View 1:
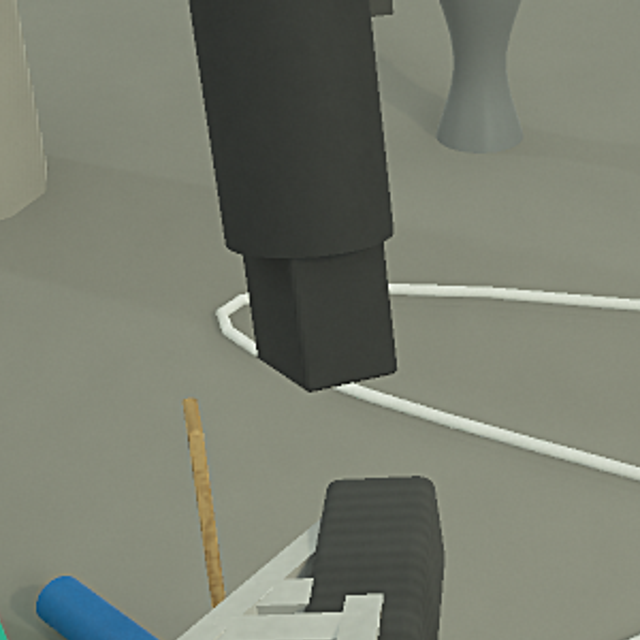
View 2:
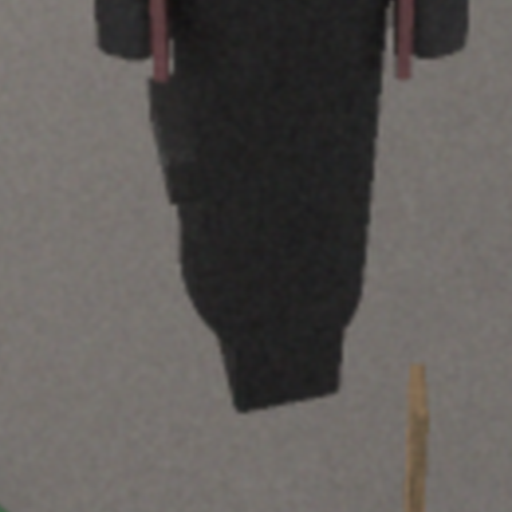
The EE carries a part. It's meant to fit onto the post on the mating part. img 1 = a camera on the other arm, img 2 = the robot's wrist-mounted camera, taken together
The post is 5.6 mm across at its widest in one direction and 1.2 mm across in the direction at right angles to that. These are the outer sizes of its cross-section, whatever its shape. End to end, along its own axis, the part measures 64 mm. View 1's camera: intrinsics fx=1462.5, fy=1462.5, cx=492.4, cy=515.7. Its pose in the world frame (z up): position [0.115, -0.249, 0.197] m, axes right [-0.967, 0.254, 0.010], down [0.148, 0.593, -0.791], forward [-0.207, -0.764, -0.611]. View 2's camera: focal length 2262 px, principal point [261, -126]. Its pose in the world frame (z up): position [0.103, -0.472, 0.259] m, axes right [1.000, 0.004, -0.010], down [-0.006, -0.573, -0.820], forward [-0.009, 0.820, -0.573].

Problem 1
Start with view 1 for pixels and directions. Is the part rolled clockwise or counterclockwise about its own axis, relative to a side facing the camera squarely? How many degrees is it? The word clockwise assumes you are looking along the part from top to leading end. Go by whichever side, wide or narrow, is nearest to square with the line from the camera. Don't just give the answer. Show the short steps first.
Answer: Across its leading end, its midline runs from [280, 376] to [370, 357]
Square to the camera, that would run from [277, 372] to [374, 361]
So it's rolled about 19° counterclockwise
Answer: 19° counterclockwise
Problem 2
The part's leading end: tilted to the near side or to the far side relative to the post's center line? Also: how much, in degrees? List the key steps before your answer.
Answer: If it were straight, the part would be seen about 58° from end-on
It's seen about 74° from end-on
Its top leans 74 - 58 = 16° to the far side, so its leading end points to the near side
Answer: 16° to the near side
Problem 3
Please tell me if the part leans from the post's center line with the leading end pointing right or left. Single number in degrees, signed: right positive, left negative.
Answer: +2
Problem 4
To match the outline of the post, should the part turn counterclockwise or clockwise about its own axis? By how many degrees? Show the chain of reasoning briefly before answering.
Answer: Across its leading end, its midline runs from [280, 376] to [370, 357]
Matched to the post, that would run from [278, 373] to [373, 359]
So it's rolled about 13° counterclockwise
Answer: 13° clockwise
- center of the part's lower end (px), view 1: [326, 366]
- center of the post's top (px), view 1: [192, 413]
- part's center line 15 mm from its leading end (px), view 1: [302, 184]
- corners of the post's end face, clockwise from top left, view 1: [181, 397], [196, 395], [202, 431], [188, 433]
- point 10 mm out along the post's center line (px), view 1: [177, 309]
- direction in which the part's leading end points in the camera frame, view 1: [0.08, 0.92, 0.38]
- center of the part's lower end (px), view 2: [269, 332]
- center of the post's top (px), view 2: [419, 389]
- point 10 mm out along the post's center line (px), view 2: [423, 295]
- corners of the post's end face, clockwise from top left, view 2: [409, 362], [425, 362], [429, 417], [412, 417]
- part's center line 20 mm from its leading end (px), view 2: [273, 194]
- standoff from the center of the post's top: 4.2 mm
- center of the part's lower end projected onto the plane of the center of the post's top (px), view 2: [270, 370]
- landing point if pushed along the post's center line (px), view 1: [329, 408]
